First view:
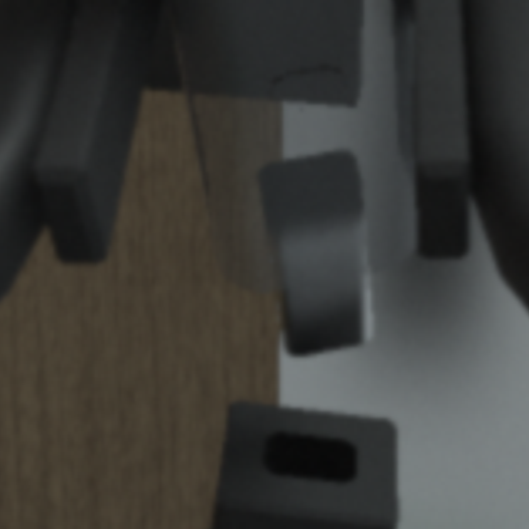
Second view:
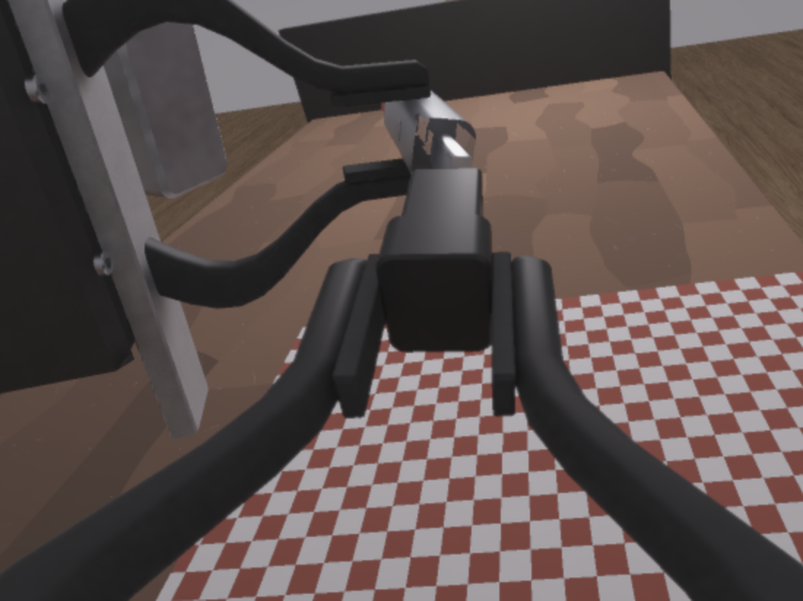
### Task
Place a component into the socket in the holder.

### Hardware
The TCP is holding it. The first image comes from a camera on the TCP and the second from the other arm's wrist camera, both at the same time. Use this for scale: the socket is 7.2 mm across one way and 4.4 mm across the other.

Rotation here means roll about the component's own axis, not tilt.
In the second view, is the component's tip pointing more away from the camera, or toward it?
Toward

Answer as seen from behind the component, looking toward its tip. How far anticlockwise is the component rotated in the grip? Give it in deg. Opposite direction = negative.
+12
